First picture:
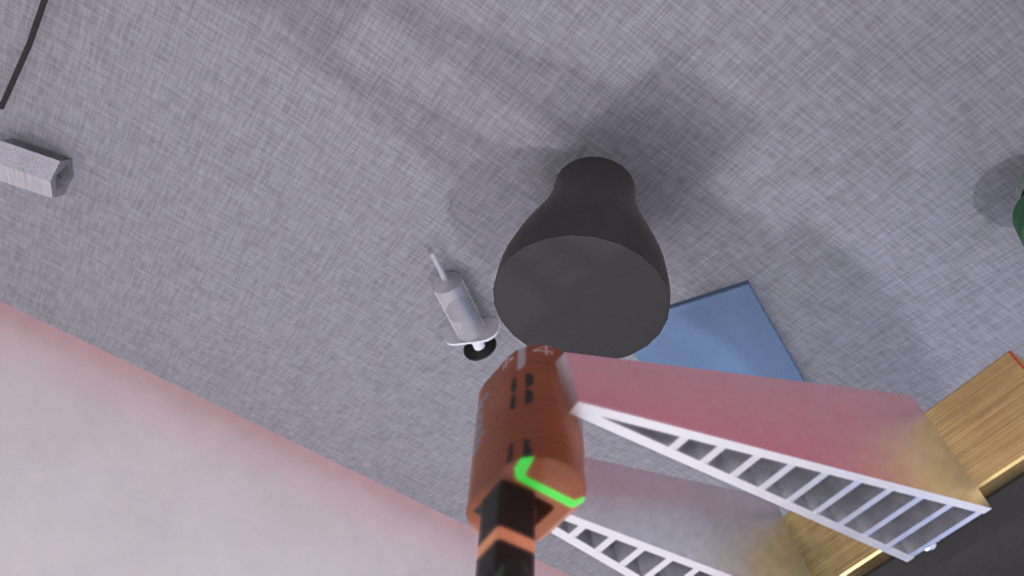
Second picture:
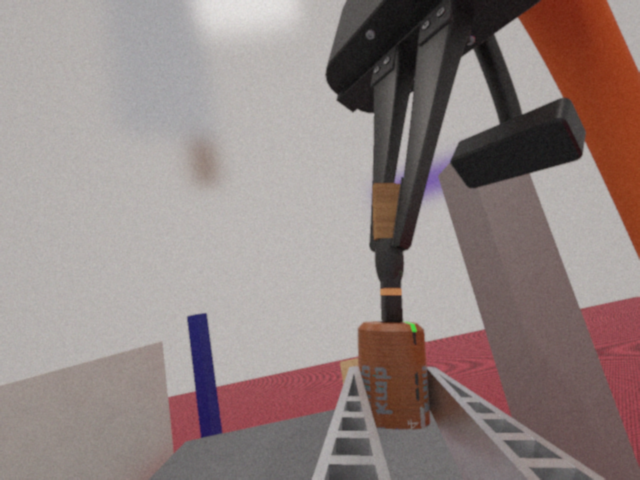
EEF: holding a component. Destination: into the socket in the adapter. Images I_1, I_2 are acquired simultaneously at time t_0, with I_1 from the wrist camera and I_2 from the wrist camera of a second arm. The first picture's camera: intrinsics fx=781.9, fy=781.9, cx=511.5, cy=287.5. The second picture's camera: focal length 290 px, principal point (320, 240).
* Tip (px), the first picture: (508, 497)
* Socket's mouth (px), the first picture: (525, 509)
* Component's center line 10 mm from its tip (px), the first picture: (506, 544)
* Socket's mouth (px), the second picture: (391, 322)
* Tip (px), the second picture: (392, 321)
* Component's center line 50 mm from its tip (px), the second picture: (386, 201)
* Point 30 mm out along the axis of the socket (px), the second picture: (388, 245)
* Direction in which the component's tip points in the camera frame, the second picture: [0.00, 0.98, -0.19]
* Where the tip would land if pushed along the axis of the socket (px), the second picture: (392, 321)
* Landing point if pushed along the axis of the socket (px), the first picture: (508, 496)

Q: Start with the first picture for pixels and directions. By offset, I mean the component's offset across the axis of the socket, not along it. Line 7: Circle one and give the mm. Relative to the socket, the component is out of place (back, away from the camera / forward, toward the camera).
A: Forward, toward the camera, 3.3 mm

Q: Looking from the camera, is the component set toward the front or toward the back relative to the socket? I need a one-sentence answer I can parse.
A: It is set toward the front.

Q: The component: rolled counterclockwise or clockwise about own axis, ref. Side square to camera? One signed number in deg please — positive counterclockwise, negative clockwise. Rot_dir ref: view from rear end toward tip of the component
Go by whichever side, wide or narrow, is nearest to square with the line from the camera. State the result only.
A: -29

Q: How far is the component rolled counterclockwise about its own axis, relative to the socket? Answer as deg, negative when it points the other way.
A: 4

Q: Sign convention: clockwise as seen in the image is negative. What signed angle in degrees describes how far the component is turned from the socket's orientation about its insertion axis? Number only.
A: 4

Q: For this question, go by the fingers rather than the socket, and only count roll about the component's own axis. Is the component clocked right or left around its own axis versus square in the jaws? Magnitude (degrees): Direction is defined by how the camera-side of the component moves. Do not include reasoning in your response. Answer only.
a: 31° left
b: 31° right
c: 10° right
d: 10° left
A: b

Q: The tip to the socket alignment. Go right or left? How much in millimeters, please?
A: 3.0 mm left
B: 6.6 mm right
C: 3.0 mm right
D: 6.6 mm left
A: C

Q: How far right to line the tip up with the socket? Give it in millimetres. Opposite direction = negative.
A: 3.0
